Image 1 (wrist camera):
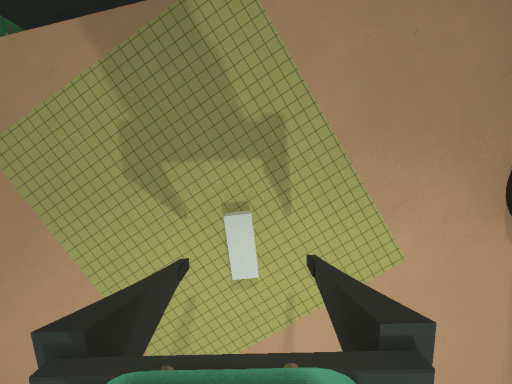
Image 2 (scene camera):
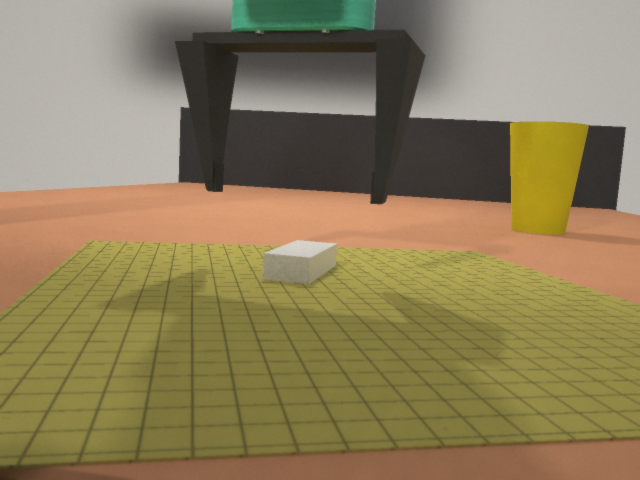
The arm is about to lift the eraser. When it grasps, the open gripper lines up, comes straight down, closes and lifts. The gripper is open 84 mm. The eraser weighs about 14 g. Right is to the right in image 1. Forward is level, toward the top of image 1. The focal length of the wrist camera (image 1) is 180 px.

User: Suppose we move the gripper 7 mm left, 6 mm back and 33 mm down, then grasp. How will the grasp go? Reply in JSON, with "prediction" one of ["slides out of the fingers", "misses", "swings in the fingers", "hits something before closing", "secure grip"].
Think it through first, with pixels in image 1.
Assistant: Open fingertips: [195, 250] and [288, 247]
Their height above the table: 6 mm
Way in: clear.
The fingers overlap it by 7 mm from their tips.
Width at the pads: 23 mm
Once gripped, the pads press on it head-on.
Weight: about 14 g
Center of mass: [242, 244], 4 mm horizontally from the middle of where it's gripped
The pads can hold that.
Answer: {"prediction": "secure grip"}

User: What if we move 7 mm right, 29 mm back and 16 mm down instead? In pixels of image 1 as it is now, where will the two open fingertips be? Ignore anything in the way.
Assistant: [207, 285] and [308, 282]

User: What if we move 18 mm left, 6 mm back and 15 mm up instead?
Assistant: [154, 283] and [284, 279]
